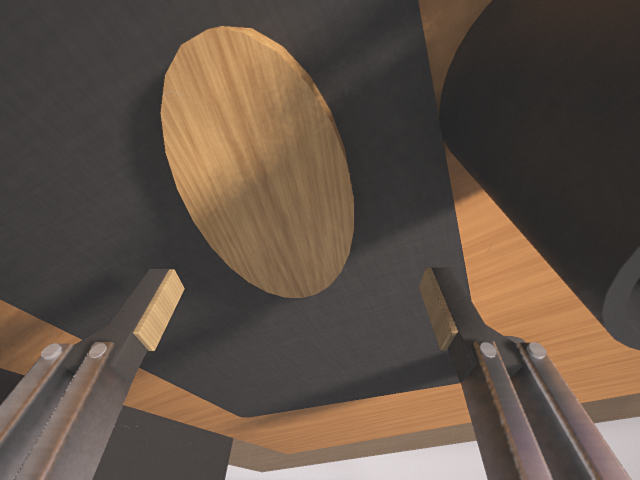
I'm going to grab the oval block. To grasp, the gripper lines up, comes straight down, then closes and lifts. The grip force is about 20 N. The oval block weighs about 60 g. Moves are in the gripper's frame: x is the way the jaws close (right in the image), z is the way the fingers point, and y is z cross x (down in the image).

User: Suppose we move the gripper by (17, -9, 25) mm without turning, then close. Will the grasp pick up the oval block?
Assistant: No

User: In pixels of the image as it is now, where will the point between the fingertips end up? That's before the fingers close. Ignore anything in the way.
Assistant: (336, 225)

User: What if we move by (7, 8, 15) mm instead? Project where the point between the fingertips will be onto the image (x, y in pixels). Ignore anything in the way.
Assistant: (316, 265)

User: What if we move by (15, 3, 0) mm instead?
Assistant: (334, 282)

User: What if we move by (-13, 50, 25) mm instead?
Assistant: (286, 299)
